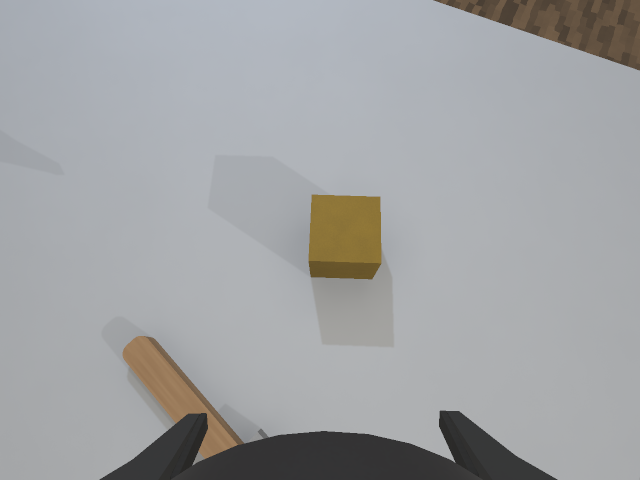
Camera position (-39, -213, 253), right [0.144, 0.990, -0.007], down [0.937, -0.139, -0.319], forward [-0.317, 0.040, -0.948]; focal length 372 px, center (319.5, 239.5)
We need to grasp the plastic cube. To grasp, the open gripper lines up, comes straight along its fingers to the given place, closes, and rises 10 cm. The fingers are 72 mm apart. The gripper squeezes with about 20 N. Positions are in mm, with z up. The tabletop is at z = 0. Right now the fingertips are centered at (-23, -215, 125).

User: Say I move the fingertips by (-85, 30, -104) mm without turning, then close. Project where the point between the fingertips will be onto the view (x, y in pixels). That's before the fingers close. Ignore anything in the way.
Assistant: (349, 247)

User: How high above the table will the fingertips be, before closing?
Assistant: 21 mm

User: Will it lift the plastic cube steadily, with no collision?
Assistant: Yes.

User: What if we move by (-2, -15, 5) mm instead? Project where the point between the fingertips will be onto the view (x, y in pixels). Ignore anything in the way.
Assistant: (272, 420)
